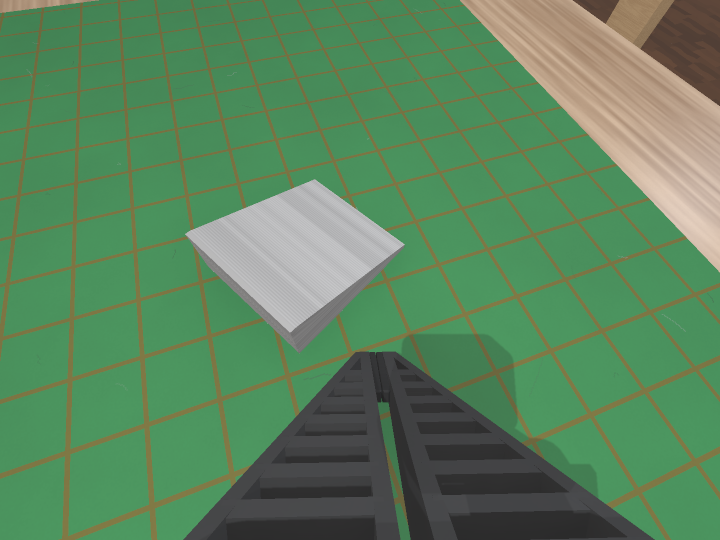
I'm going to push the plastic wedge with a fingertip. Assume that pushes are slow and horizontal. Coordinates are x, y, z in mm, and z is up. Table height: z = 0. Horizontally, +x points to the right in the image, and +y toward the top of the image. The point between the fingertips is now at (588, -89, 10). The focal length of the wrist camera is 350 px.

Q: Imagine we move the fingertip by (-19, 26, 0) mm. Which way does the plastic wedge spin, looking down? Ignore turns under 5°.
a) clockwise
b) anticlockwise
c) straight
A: c

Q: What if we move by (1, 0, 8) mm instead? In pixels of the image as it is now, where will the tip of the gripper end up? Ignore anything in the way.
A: (378, 350)
